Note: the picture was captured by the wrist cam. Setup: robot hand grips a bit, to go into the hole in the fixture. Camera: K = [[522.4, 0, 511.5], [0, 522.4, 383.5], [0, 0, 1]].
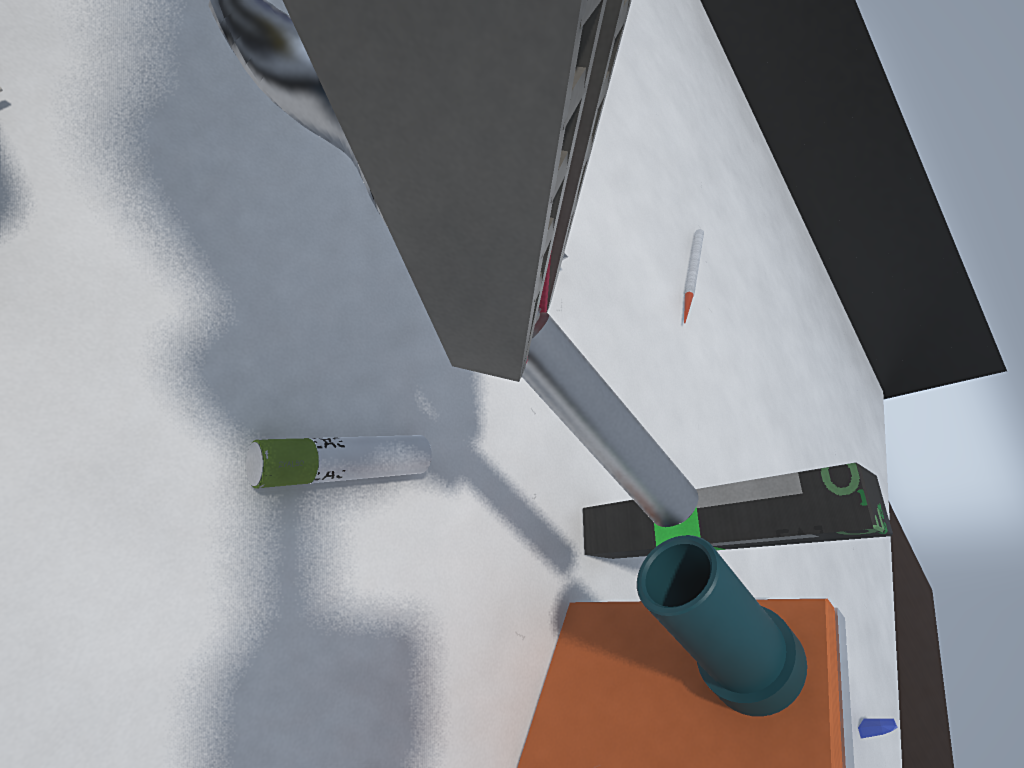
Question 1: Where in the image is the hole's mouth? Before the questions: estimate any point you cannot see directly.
x=675, y=572
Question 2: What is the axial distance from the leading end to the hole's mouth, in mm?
6.3
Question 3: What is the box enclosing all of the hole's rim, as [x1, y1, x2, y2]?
[644, 542, 709, 604]
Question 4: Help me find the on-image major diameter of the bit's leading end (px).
43
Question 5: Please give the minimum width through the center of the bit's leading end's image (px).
29
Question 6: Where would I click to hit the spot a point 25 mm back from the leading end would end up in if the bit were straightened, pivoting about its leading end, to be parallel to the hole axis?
x=614, y=430
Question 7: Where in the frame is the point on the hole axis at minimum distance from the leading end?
x=659, y=554
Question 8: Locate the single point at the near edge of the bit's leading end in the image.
x=687, y=519
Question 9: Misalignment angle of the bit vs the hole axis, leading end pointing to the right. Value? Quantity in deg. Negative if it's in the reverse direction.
2
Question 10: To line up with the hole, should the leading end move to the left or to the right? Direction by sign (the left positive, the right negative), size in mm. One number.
9.1
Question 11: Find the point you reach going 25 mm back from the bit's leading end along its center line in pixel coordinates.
x=610, y=431
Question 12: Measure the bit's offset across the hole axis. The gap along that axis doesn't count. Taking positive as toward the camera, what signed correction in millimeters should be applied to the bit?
+7.4 mm
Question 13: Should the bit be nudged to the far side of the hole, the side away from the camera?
No
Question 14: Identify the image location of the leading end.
x=676, y=508
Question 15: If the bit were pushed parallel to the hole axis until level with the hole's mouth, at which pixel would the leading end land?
x=691, y=526
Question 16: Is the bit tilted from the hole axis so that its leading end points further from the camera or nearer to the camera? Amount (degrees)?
1° nearer
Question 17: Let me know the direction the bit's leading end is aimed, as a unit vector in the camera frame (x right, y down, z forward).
[0.64, 0.70, 0.32]
